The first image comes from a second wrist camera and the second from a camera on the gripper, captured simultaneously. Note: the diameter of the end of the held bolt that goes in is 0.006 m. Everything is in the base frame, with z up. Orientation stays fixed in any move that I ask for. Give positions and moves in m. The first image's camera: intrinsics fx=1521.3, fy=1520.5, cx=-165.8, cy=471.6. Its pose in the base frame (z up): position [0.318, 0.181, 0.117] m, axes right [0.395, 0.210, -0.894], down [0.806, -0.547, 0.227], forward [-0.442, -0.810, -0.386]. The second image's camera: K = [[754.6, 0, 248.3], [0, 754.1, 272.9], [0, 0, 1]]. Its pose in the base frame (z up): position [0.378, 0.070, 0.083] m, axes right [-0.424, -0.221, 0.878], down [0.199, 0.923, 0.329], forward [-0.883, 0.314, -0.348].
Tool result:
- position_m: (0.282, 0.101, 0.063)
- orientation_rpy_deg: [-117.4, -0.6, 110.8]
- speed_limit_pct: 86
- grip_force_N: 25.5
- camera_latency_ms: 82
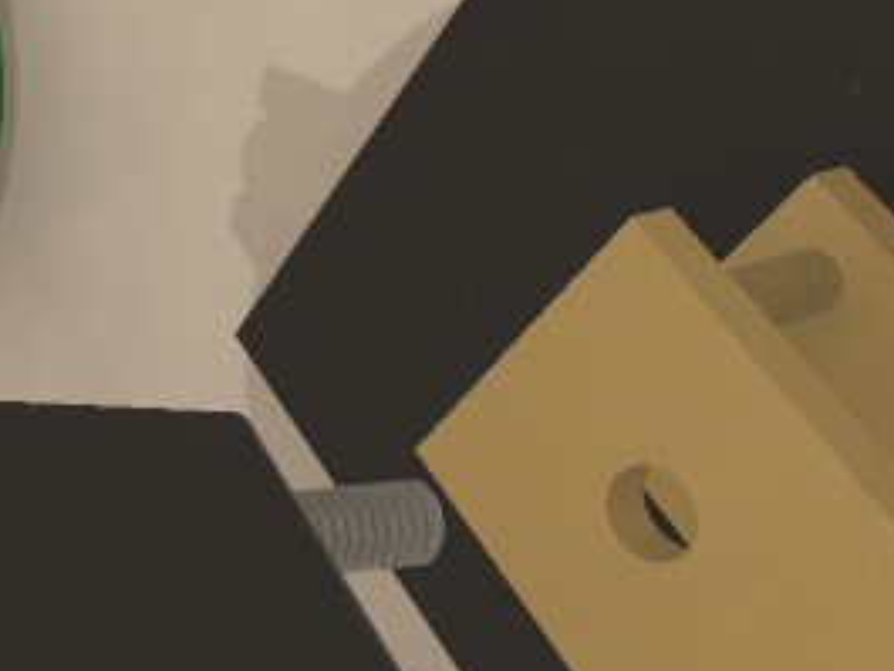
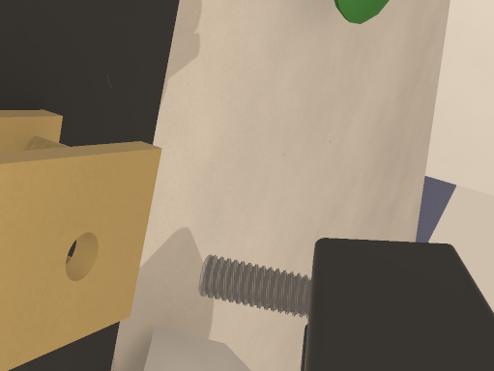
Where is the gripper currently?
(0.282, 0.101, 0.063)

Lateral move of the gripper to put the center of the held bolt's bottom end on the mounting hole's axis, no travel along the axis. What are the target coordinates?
(0.287, 0.103, 0.063)
